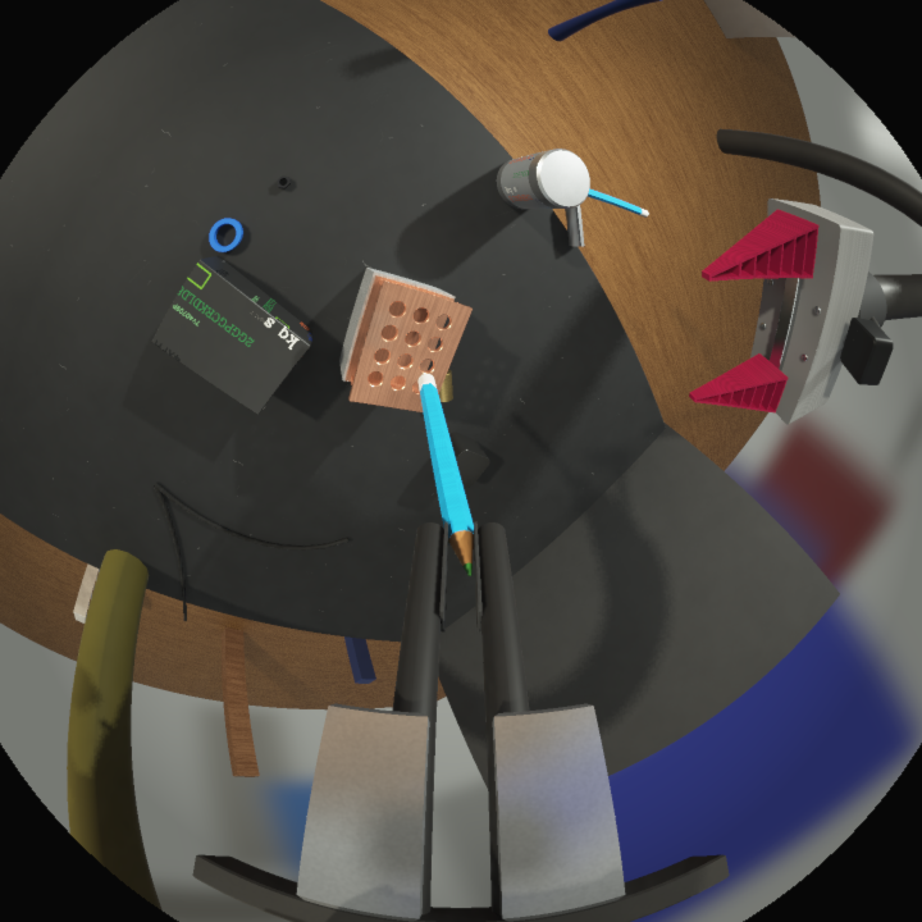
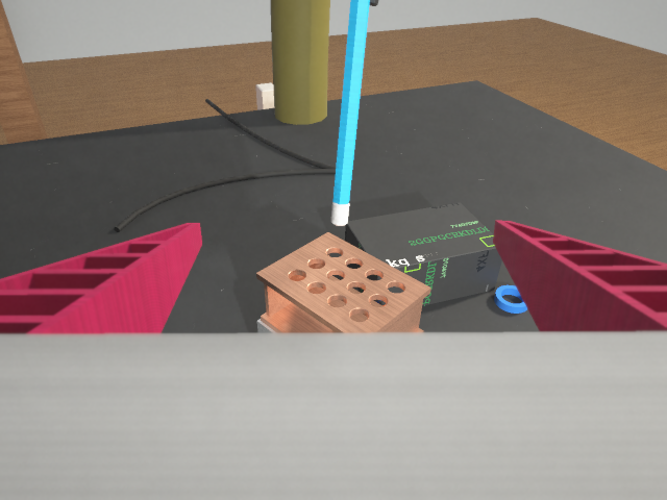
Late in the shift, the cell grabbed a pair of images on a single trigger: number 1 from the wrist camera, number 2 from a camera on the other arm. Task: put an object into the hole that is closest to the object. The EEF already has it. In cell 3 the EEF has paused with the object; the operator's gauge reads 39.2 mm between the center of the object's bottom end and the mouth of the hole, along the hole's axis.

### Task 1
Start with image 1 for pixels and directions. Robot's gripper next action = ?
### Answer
Tilt the object's tail end 11.0 degrees to the right, pivoting on its leading end. Shift the object 3.2 mm to the left and 2.3 mm toward the bottom of the picture. Then push it straight in.
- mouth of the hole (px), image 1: [405, 361]
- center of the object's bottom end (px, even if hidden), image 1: [426, 380]
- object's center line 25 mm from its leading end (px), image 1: [430, 401]
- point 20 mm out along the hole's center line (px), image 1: [412, 372]
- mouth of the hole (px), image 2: [335, 274]
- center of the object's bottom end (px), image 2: [339, 223]
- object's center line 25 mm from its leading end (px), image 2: [343, 179]
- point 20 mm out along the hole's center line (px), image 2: [336, 247]
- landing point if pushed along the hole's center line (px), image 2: [337, 279]
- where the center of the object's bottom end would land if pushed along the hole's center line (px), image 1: [409, 357]
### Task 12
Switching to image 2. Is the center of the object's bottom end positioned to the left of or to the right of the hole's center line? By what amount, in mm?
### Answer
1.1 mm right
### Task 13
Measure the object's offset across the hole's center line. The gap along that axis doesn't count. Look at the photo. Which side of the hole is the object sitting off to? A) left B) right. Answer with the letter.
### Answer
B
